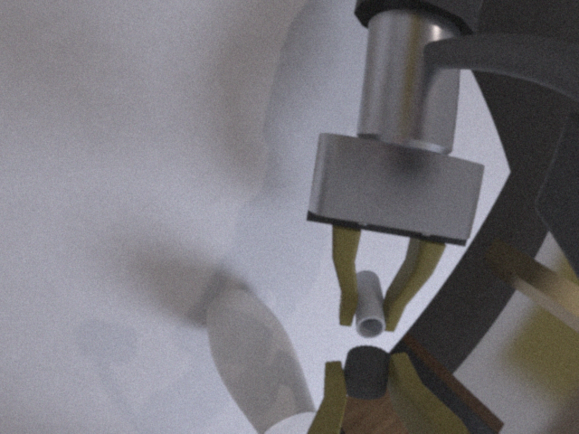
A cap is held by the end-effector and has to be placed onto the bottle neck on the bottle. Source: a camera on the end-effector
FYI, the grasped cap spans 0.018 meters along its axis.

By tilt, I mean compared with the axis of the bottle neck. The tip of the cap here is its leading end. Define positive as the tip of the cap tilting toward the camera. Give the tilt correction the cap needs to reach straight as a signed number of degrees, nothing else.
-11

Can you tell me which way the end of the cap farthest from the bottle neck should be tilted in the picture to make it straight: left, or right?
Right

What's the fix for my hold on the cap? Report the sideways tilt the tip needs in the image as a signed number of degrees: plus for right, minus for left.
-13°

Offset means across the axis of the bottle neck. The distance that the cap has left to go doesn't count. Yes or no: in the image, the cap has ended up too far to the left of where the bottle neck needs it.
Yes

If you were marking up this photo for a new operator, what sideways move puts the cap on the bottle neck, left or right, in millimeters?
Right, 2.4 mm

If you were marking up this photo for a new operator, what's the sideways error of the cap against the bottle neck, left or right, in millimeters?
Left, 2.4 mm

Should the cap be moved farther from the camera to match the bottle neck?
Yes
